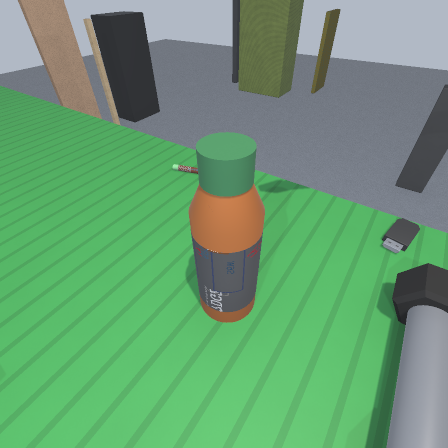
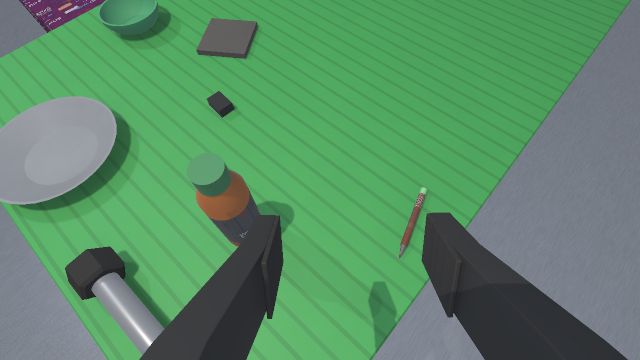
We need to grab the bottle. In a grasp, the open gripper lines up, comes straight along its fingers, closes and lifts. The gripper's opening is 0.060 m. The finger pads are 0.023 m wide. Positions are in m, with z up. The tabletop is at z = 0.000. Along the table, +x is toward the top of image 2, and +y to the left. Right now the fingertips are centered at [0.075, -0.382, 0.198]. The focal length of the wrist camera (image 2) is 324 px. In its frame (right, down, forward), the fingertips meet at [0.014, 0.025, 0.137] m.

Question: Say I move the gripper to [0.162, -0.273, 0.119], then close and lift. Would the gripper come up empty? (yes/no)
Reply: no

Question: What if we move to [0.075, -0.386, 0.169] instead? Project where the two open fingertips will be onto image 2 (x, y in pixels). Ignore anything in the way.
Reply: [297, 257] and [416, 256]

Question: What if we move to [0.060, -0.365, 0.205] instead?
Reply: [233, 271] and [389, 269]

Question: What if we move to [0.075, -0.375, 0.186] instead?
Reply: [269, 247] and [401, 246]

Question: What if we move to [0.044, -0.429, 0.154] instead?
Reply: [385, 326] and [507, 325]

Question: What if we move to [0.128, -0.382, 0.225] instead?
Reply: [280, 99] and [420, 96]

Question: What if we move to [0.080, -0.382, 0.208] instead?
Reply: [279, 219] and [427, 217]

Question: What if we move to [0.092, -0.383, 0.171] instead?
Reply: [292, 223] and [407, 221]
